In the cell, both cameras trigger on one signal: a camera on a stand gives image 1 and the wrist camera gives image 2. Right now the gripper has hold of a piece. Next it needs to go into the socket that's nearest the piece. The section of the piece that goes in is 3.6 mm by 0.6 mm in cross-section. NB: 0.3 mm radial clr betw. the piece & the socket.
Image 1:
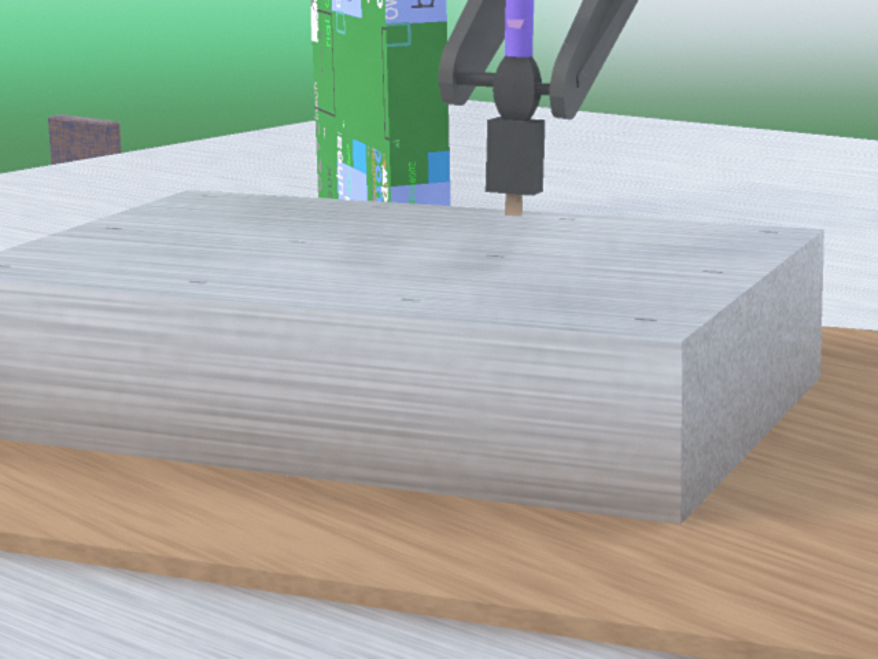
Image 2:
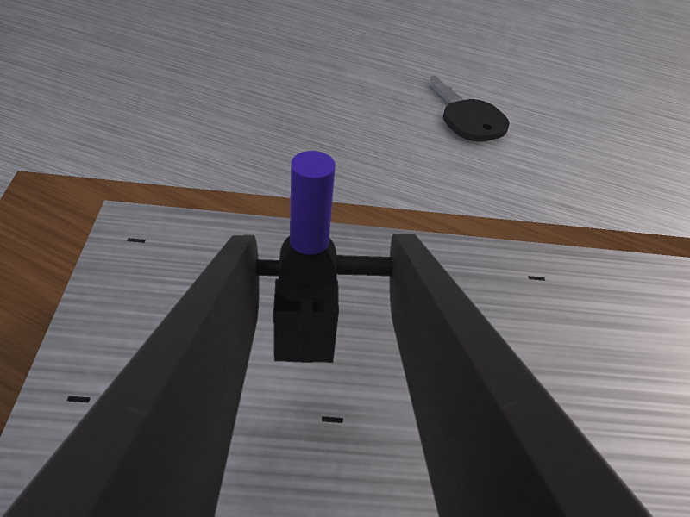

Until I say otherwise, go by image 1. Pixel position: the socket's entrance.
[495, 256]
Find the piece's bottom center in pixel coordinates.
[513, 215]
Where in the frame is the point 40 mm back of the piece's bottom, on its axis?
[519, 21]
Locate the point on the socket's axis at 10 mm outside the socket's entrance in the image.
[494, 209]
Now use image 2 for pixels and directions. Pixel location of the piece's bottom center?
[303, 361]
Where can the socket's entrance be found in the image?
[332, 419]
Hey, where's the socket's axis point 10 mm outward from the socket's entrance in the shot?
[337, 391]
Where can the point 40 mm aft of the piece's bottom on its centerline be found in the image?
[311, 206]
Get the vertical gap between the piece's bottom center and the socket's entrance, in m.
0.0102 m
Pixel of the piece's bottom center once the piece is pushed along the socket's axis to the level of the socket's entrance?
[300, 390]
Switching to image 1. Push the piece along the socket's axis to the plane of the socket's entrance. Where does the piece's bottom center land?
[514, 263]
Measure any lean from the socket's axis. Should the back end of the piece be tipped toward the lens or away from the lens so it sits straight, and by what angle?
Toward the lens, 1.7°
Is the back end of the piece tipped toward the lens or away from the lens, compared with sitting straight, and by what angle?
Away from the lens, 1.7°
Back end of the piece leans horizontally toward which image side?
Right
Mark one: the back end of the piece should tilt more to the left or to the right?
left
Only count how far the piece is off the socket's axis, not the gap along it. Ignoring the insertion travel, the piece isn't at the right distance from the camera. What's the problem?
It's too close to the camera.
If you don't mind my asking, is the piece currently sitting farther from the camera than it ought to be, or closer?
closer
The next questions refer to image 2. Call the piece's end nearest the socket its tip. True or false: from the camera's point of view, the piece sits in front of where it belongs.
False
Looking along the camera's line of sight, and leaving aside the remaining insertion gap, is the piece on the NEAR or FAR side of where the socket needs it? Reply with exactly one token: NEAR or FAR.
FAR
